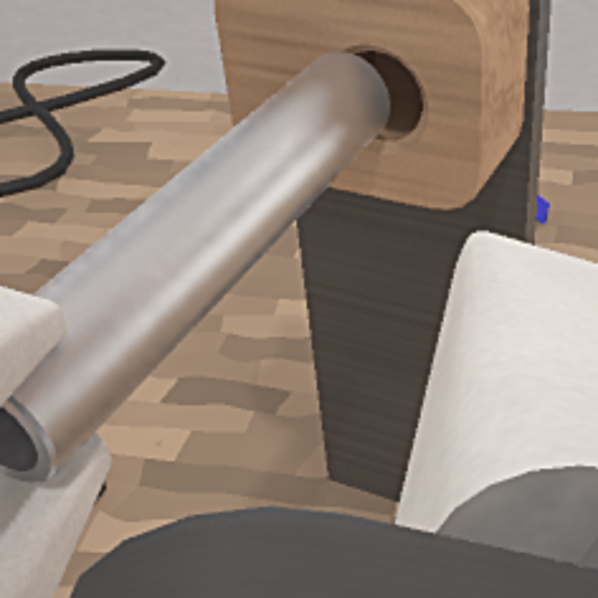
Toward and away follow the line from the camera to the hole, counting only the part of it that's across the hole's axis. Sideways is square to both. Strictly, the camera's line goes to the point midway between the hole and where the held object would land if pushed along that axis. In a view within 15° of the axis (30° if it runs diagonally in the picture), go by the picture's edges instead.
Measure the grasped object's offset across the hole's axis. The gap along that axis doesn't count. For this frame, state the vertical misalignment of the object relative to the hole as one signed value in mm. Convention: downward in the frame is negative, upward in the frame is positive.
+4.3 mm
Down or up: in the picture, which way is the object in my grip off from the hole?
up
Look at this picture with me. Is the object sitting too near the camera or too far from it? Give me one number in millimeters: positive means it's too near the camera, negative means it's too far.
-4.1 mm
